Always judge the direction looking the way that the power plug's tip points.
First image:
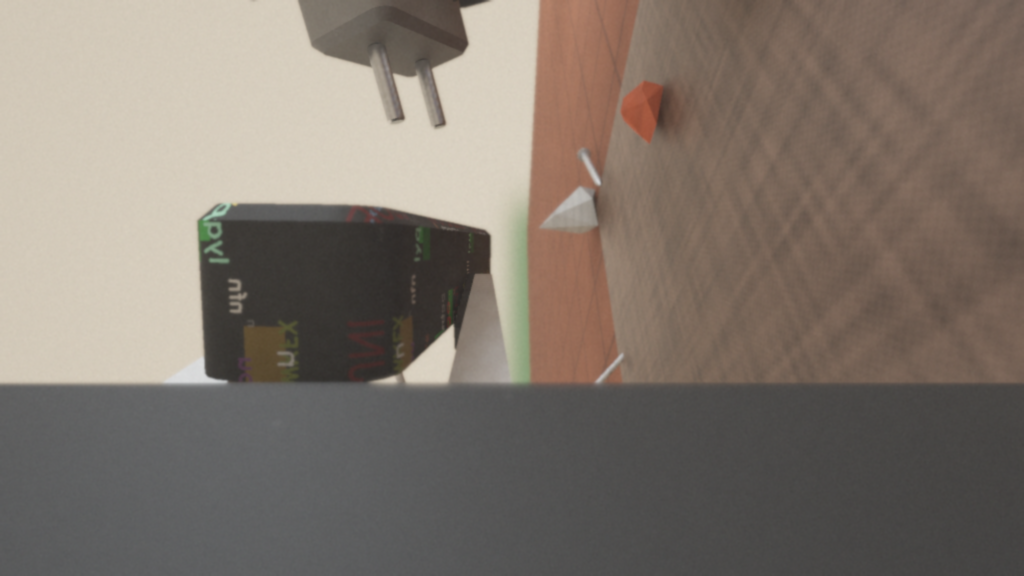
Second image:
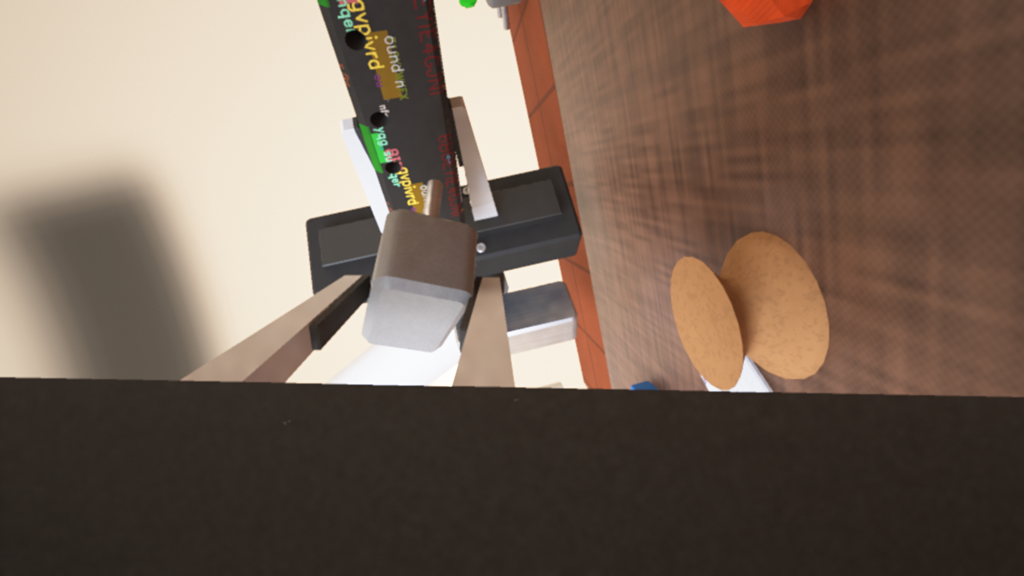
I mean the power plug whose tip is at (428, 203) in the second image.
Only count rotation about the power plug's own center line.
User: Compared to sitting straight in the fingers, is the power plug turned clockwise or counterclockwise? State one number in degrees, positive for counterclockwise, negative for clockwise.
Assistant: -21
